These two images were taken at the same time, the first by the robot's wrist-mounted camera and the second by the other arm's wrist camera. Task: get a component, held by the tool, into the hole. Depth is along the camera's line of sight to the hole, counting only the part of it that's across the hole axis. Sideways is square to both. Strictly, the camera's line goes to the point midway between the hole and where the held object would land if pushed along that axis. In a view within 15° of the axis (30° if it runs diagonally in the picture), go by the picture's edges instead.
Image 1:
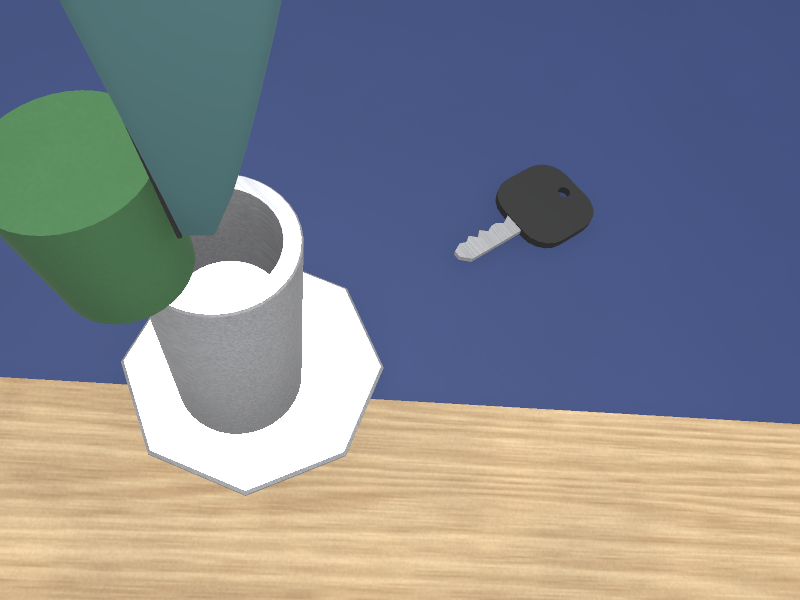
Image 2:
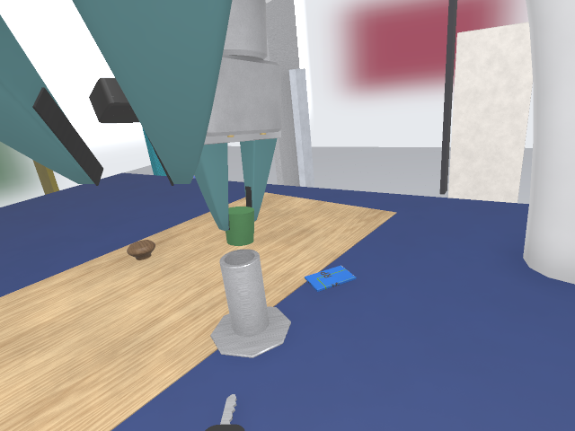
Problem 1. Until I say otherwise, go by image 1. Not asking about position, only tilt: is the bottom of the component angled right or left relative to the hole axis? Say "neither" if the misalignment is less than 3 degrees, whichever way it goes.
Right
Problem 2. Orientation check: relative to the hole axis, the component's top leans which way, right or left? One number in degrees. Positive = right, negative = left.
-6.2
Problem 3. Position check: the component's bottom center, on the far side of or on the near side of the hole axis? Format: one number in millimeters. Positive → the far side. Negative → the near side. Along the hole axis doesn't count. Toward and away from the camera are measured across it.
-5
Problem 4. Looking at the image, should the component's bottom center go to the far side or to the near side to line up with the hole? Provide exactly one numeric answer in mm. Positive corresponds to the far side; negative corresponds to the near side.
5
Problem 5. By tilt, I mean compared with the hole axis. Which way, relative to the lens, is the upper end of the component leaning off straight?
Away from the lens
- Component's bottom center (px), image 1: (127, 265)
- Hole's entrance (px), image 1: (216, 240)
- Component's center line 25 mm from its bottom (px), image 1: (69, 168)
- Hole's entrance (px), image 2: (239, 257)
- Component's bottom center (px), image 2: (240, 241)
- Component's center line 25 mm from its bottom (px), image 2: (238, 212)
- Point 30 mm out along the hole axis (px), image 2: (233, 223)
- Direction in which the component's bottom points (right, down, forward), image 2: [0.02, 0.96, 0.27]
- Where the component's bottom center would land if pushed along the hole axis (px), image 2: (241, 248)
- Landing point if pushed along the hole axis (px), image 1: (135, 285)
